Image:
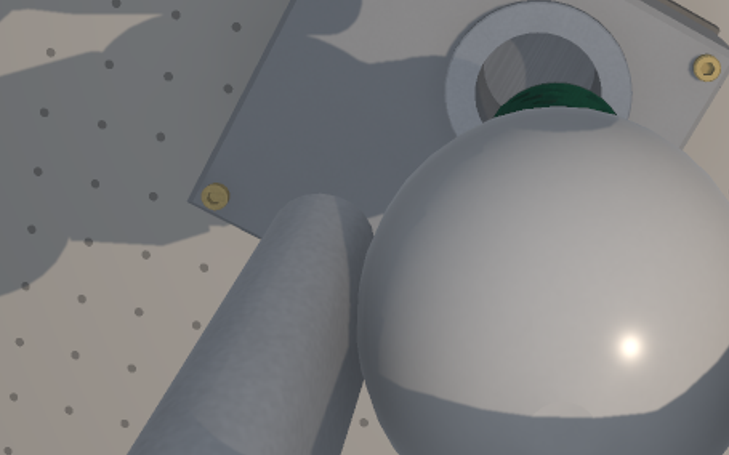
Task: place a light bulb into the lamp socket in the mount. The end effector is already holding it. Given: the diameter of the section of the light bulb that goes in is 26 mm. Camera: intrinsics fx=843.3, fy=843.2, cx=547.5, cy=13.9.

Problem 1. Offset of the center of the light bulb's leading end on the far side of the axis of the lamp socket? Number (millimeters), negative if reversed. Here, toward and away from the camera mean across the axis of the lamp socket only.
1.4
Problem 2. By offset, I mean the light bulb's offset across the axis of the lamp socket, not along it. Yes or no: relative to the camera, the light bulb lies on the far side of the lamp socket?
Yes
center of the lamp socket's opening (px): (538, 94)
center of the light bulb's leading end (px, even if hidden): (556, 150)
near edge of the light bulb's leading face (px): (556, 85)
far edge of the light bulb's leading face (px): (555, 214)
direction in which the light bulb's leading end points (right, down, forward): [0.00, -0.16, 0.99]
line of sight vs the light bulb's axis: 18.5°
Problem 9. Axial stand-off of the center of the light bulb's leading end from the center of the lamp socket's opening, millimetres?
Unclear when looking along the axis: probably 19 to 38 mm. A side view would settle it.
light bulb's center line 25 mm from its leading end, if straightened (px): (557, 205)
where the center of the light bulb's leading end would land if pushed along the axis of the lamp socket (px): (554, 101)
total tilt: 0.1°
